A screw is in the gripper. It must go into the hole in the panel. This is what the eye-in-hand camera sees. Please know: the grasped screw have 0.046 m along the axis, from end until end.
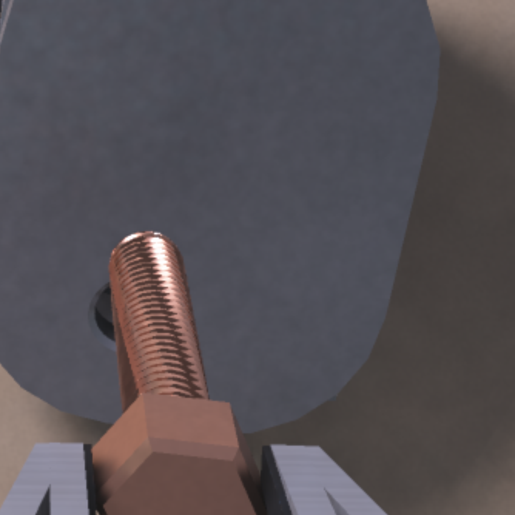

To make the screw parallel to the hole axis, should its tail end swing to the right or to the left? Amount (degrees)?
0 degrees
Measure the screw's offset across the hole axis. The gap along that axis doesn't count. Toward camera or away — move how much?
13.0 mm away from the camera.
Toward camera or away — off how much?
13.0 mm toward the camera.
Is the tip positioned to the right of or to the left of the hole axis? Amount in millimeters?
2.3 mm right
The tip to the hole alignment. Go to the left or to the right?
Left
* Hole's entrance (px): (131, 315)
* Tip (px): (145, 263)
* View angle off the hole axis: 28 degrees
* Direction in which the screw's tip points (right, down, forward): [0.03, -0.38, 0.92]
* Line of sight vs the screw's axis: 26 degrees
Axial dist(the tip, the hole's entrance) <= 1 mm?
No
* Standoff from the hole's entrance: 13.8 mm
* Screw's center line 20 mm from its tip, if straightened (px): (158, 355)
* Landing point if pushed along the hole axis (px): (138, 211)
